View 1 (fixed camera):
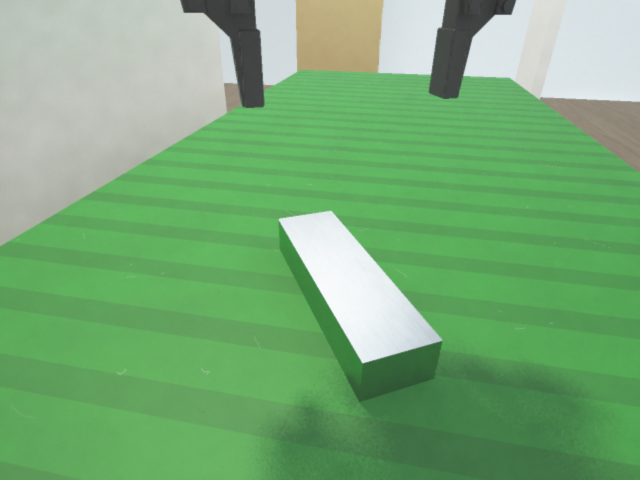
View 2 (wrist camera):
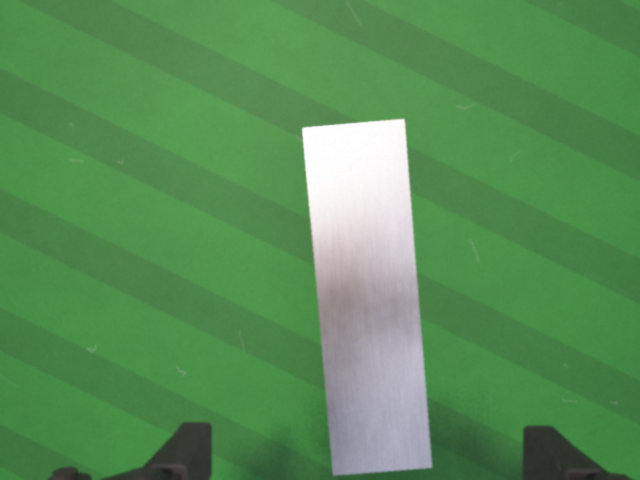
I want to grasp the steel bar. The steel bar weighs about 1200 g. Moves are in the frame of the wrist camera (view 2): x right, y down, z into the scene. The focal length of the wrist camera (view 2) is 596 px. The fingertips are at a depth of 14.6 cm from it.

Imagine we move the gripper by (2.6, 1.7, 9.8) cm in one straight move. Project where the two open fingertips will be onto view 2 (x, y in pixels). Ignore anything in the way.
(319, 406) and (504, 408)

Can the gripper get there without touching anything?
Yes

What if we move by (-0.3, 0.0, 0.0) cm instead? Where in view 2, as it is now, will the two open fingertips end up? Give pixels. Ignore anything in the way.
(202, 451) and (511, 455)

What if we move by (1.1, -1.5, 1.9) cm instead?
(263, 369) and (537, 372)
